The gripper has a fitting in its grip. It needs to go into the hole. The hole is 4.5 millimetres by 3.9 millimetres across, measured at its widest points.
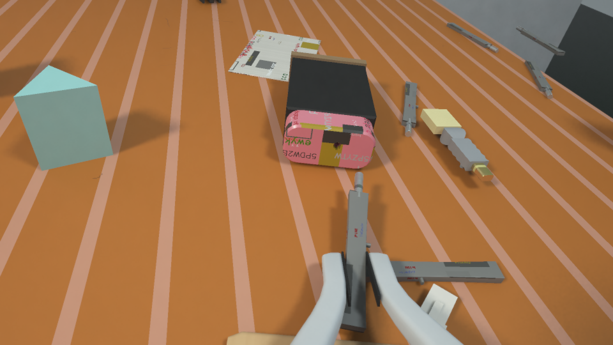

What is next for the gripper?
Tilt the fitting's back end 7 deg right and 5 deg closer to the camera, pivoting on its leading end. Twist it 2 deg counterclockwise, as seen from its back end. Move the fitting 9 mm left and 4 mm closer to the camera. Then guide it straight in.

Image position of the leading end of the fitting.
(359, 174)

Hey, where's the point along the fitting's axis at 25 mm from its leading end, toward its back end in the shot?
(357, 218)

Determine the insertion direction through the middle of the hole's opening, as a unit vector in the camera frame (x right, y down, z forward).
[0.02, -0.62, 0.78]

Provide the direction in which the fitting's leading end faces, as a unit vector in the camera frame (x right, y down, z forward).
[0.13, -0.69, 0.71]

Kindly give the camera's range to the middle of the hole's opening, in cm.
18.7 cm

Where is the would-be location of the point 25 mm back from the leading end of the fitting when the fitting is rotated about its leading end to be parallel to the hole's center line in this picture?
(364, 214)

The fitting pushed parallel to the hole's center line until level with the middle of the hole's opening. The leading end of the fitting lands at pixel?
(355, 150)
